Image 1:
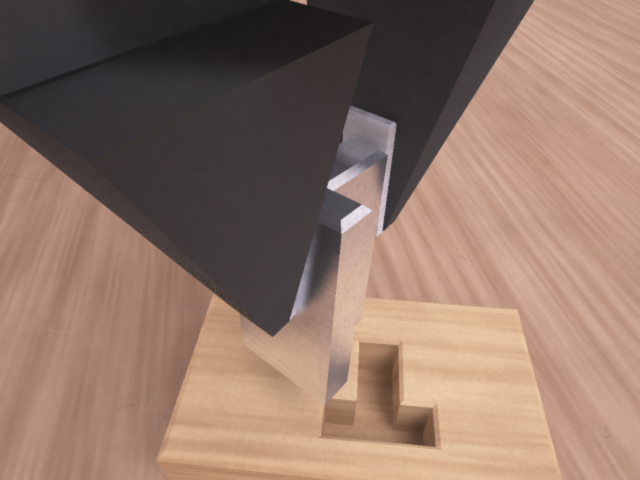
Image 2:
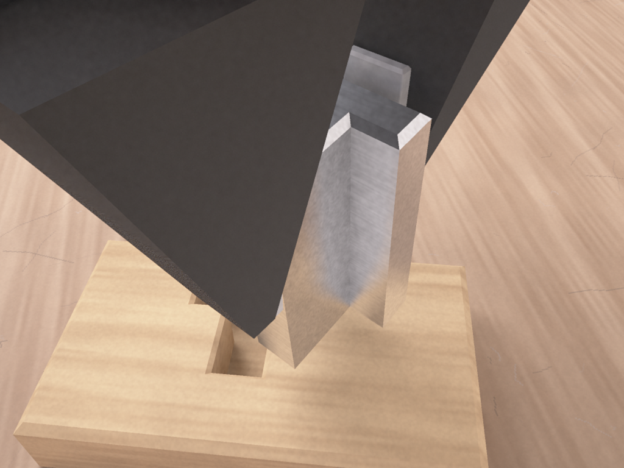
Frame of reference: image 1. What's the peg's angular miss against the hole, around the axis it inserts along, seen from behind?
33.5 degrees clockwise
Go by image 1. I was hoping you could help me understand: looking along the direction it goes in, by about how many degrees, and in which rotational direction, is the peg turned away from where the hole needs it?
33.5° clockwise
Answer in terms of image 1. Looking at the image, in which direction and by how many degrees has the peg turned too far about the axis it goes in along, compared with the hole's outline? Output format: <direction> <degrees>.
clockwise 33.5
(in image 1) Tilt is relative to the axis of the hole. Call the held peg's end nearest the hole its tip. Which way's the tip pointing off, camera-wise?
Toward the camera.
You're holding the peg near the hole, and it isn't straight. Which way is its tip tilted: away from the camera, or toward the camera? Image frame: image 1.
toward
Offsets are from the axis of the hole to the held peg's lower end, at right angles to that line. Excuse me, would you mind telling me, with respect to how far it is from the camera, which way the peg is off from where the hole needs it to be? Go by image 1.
Too far from the camera
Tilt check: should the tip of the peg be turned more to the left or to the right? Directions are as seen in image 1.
right
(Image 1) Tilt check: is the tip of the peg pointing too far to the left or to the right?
left
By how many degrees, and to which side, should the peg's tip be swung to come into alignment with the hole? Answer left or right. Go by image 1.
2.0 degrees, right
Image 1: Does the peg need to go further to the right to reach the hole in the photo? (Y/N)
Y
